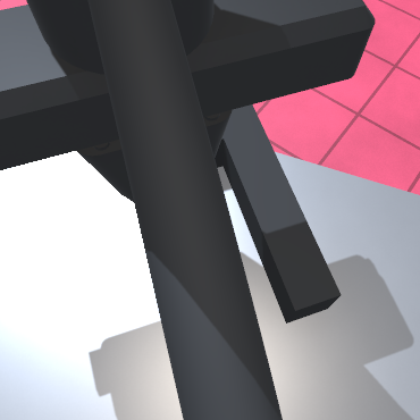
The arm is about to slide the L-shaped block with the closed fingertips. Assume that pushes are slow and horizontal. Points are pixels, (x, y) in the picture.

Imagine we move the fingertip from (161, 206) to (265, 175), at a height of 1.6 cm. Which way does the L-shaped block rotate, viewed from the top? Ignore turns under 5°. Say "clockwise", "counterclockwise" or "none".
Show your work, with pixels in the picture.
In the picture, it goes mostly right.
The center of mass is at (239, 187).
The push's line passes through the center of mass.
Pushing right, through the center of mass, slides it with almost no turn.
Answer: none
